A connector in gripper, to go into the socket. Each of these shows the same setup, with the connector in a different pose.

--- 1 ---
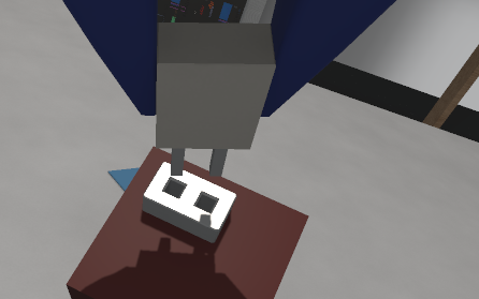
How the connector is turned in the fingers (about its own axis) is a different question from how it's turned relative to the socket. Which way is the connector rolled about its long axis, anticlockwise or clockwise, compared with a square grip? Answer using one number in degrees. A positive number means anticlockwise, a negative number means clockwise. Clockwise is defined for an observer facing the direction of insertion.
0
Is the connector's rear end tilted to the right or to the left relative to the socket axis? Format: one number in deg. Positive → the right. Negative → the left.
-4
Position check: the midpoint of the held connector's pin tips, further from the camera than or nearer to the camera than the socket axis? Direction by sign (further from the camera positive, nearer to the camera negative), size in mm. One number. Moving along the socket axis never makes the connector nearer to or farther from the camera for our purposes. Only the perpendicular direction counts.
-1

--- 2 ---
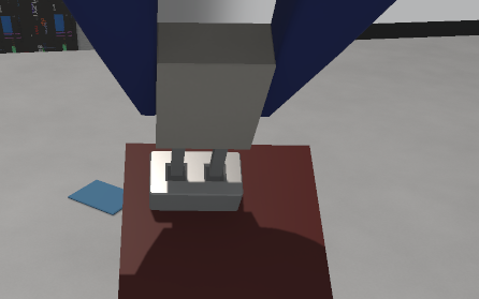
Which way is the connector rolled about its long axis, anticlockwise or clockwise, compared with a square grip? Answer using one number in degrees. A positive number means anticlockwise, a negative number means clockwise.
0
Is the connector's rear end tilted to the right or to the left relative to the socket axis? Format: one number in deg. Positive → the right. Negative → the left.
0
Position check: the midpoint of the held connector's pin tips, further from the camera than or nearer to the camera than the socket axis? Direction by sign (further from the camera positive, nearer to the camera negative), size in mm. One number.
0
